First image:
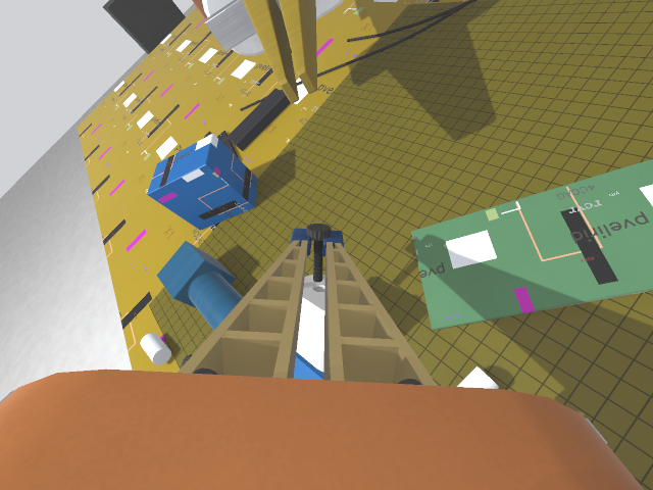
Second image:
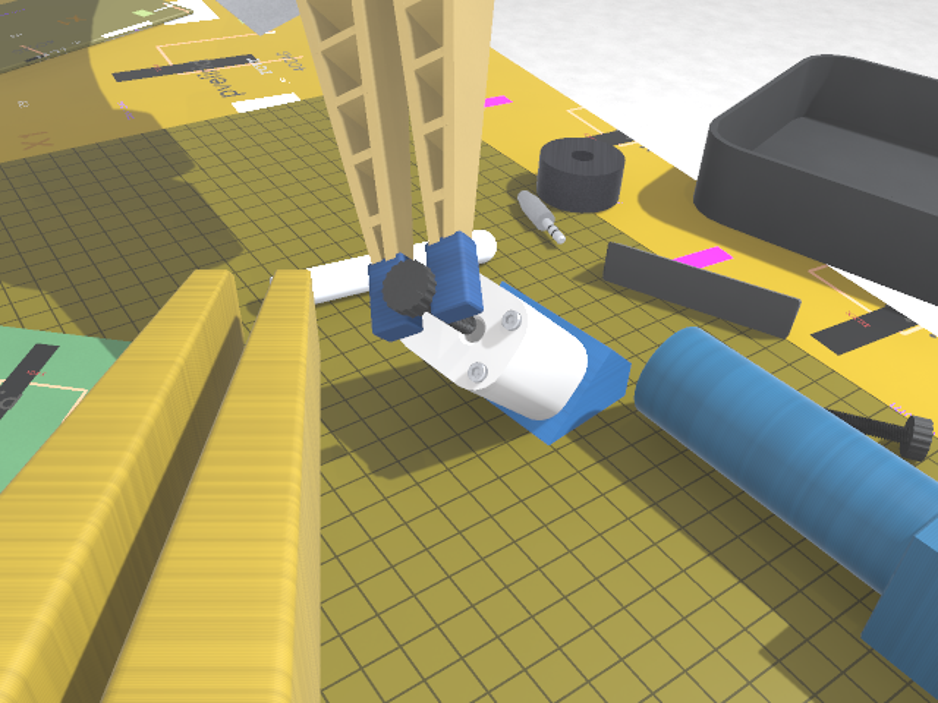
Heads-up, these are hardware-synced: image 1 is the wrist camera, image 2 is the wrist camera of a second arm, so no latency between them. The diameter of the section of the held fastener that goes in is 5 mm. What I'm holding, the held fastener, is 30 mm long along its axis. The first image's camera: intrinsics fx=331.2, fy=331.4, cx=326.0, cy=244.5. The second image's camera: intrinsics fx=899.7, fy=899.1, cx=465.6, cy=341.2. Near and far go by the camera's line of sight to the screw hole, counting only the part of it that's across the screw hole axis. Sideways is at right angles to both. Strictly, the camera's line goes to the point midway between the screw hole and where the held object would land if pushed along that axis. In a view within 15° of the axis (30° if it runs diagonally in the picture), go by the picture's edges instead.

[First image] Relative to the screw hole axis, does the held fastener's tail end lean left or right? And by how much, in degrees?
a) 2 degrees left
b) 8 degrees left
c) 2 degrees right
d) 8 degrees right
a
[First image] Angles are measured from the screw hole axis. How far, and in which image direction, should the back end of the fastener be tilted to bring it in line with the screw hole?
2° to the right
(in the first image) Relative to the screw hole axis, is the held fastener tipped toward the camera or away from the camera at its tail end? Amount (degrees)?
0 degrees
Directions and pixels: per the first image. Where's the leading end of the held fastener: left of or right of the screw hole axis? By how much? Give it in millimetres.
Left, 1 mm
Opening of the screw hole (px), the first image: (319, 288)
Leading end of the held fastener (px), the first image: (317, 280)
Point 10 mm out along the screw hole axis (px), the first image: (321, 271)
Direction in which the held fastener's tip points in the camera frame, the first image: [-0.03, 0.92, 0.39]
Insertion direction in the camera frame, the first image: [-0.07, 0.92, 0.39]
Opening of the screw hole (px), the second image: (472, 329)
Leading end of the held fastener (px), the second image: (468, 325)
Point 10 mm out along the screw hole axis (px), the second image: (451, 317)
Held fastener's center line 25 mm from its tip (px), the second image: (415, 291)
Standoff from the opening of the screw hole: 4 mm
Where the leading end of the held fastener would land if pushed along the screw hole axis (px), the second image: (477, 330)
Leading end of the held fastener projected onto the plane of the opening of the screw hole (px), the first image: (317, 287)
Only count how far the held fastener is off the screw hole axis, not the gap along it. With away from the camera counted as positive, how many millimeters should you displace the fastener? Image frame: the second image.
1 mm
